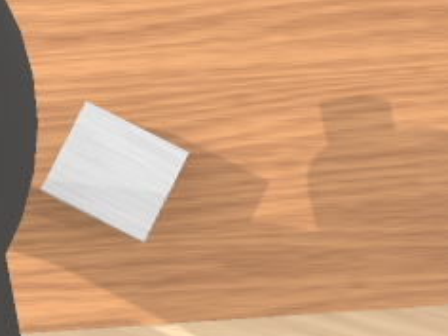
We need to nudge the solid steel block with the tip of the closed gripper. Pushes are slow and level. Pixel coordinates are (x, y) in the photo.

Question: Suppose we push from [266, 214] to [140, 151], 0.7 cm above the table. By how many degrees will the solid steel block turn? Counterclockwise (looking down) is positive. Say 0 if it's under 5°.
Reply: 40
